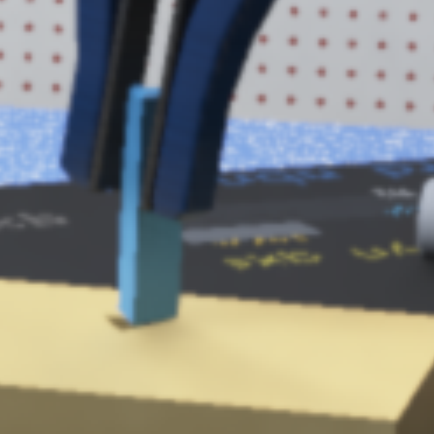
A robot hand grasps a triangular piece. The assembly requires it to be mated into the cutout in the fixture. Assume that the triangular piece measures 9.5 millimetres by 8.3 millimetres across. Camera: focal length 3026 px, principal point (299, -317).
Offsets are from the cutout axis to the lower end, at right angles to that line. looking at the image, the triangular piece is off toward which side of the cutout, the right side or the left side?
the right side
